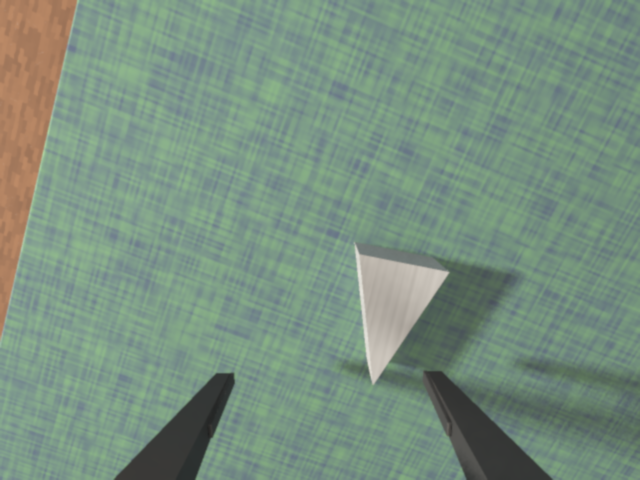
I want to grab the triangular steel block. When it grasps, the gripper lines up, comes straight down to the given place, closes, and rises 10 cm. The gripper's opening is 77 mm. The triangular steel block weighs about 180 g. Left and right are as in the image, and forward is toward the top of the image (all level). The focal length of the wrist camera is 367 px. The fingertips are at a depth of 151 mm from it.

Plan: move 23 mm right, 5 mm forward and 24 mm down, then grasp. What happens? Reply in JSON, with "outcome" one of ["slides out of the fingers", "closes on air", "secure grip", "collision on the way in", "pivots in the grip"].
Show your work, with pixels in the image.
Open fingertips: (295, 338) and (460, 337)
Their height above the table: 5 mm
Way in: clear.
The fingers overlap it by 18 mm from their tips.
Width at the pads: 10 mm
Once gripped, the pads press on it about 20° from head-on.
Weight: about 180 g
Center of mass: (388, 296), 23 mm horizontally from the middle of where it's gripped
The pads can hold that.
Answer: {"outcome": "secure grip"}

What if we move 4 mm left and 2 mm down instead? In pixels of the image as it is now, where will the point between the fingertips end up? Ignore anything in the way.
(318, 373)

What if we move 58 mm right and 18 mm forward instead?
(474, 337)

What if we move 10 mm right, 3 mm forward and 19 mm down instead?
(350, 347)
